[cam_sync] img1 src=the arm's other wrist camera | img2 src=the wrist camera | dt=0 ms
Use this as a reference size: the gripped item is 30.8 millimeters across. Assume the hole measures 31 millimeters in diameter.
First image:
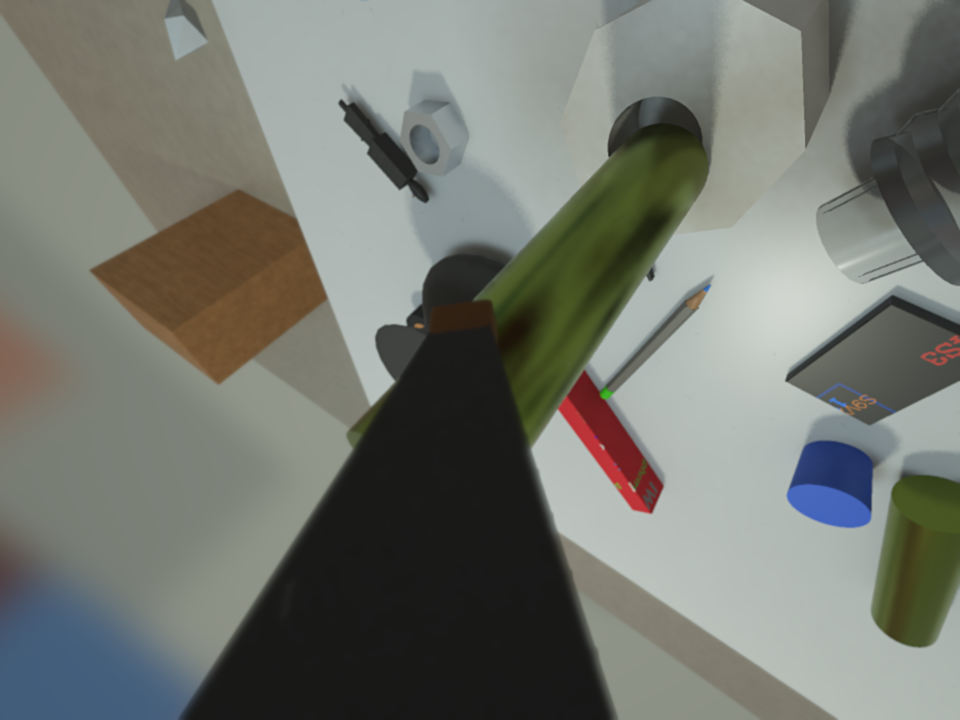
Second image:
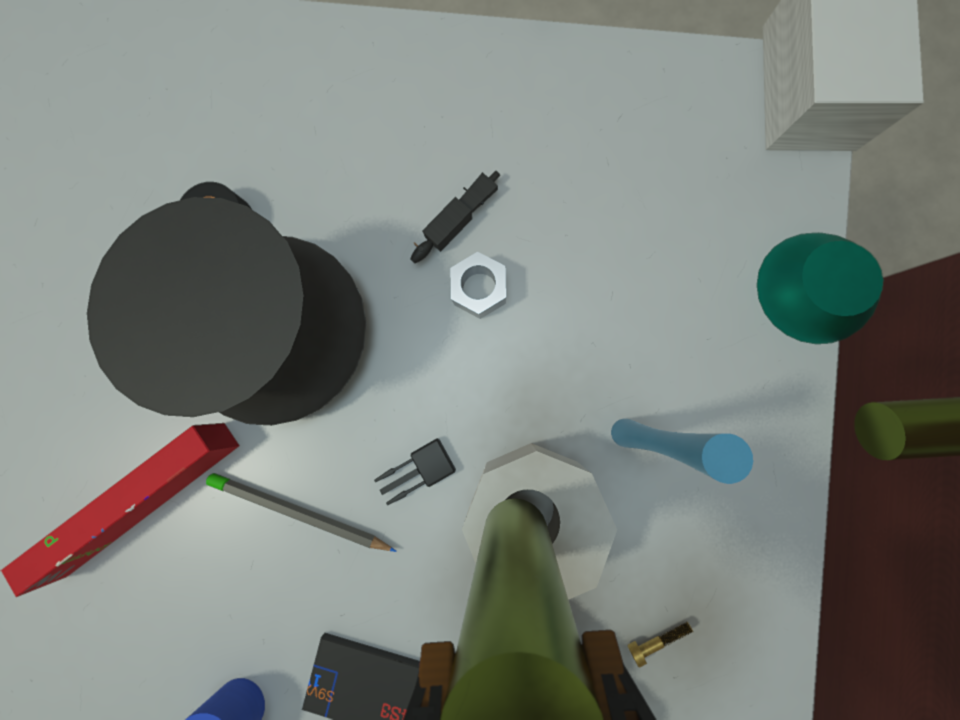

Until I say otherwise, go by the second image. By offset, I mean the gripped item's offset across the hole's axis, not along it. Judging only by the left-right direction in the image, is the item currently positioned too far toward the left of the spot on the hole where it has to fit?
Yes
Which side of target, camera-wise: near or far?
Far.
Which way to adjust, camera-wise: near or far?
Near.
